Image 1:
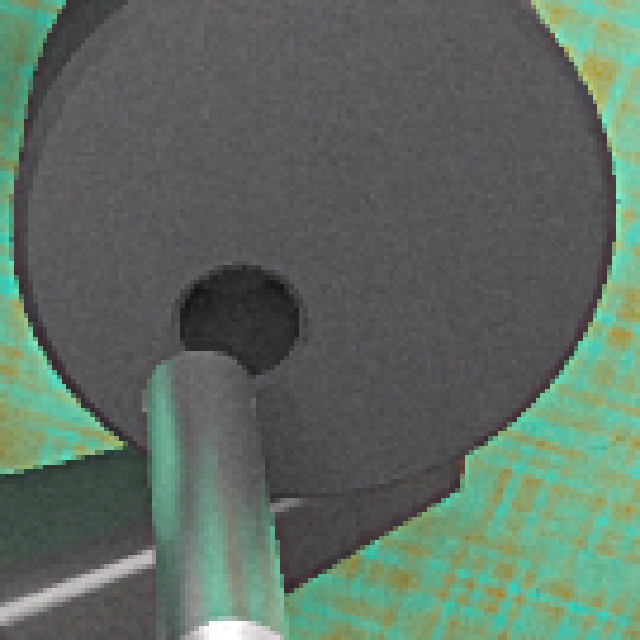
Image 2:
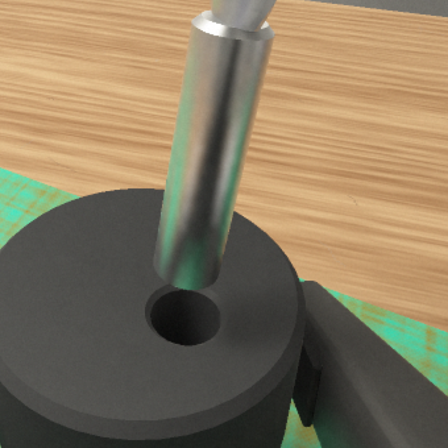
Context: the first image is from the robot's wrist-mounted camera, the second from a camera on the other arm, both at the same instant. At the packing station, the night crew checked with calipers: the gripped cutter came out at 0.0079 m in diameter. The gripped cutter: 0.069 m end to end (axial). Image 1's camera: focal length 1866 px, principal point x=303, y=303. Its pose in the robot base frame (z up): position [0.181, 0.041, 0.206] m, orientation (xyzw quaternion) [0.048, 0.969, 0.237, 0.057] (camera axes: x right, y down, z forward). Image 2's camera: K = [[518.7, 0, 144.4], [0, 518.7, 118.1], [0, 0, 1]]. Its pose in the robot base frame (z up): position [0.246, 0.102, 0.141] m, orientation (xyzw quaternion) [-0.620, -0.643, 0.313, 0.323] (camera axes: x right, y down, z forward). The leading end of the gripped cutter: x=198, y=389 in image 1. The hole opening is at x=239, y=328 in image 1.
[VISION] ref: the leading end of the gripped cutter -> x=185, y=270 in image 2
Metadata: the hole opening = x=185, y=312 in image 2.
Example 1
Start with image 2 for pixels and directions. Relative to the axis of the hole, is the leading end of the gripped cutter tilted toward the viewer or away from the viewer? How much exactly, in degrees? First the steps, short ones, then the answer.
If it were straight, the gripped cutter would be seen about 47° from end-on
It's seen about 49° from end-on
Its back end leans 49 - 47 = 2° away from the viewer, so its leading end points toward the viewer
=> 2° toward
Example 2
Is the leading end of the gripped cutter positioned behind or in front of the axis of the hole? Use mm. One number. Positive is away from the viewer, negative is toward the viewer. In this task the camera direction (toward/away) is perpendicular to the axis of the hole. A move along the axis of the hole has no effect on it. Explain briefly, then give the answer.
Image 2: leading end at x=185, y=270, hole at x=185, y=312
Image 1: leading end at x=198, y=389, hole at x=239, y=328
Let g be the gap along the axis, d the offset away from image 2's camera, and s the offset to the right in image 2
s ≈ -0.3 mm
In image 2 it looks 4.6 mm out along the axis: 0.69 g + 0.73 d = 4.6
In image 1 it looks -3.5 mm across the axis (right is positive): 1.0 d - 0.06 s = -3.5
Solving: g = 10.4 mm, d = -3.5 mm
=> -3.5
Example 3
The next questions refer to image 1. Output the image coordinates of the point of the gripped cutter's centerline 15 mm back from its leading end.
x=212, y=515
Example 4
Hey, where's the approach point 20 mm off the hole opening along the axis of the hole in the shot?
x=254, y=454
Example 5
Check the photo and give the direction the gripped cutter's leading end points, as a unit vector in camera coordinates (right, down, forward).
[-0.11, -0.52, 0.85]
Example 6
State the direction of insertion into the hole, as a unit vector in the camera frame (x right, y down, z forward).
[-0.08, -0.42, 0.90]
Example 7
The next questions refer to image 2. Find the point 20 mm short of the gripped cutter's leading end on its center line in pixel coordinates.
x=214, y=122
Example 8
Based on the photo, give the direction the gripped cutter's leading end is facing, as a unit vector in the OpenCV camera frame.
[-0.12, 0.89, 0.43]
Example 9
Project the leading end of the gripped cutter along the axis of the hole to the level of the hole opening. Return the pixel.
x=182, y=332
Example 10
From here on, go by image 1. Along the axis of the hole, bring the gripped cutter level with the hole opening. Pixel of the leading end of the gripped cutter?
x=194, y=327
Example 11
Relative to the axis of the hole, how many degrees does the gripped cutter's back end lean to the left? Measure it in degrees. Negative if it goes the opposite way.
-1
